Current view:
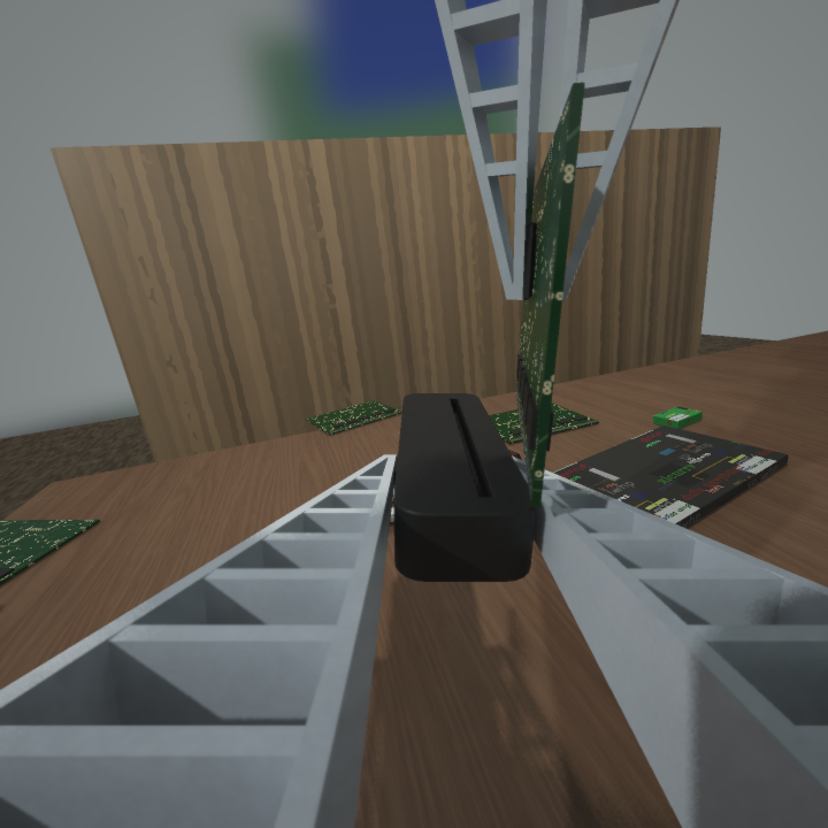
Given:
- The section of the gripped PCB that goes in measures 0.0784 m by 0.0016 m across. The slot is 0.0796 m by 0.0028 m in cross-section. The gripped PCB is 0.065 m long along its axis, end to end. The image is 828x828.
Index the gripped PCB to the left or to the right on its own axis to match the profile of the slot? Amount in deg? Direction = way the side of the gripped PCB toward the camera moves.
11° right

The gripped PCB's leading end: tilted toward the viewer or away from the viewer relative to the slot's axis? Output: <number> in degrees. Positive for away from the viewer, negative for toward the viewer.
0

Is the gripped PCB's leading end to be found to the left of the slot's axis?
no

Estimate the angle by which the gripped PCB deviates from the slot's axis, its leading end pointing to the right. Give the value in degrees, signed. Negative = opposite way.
0

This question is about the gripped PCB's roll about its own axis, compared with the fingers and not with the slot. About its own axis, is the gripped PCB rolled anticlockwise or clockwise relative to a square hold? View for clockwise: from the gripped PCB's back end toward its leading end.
anticlockwise

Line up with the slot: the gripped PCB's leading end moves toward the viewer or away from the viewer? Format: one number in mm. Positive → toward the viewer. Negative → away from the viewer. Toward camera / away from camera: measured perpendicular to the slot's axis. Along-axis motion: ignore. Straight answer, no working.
-9.7

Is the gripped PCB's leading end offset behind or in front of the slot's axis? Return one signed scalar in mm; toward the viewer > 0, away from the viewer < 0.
9.7

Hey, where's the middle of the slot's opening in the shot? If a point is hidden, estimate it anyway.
(465, 431)

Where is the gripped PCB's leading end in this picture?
(524, 434)

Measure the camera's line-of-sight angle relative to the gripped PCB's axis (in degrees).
70

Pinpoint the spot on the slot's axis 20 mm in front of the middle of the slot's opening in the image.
(467, 366)

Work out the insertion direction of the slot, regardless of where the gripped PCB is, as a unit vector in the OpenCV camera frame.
[0.00, 0.95, 0.30]

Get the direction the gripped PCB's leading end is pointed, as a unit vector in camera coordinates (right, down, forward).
[0.00, 0.95, 0.30]

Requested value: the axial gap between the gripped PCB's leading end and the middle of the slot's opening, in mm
4.0

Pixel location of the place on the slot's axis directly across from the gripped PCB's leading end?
(465, 419)

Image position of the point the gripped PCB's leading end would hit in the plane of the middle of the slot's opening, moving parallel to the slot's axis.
(522, 448)
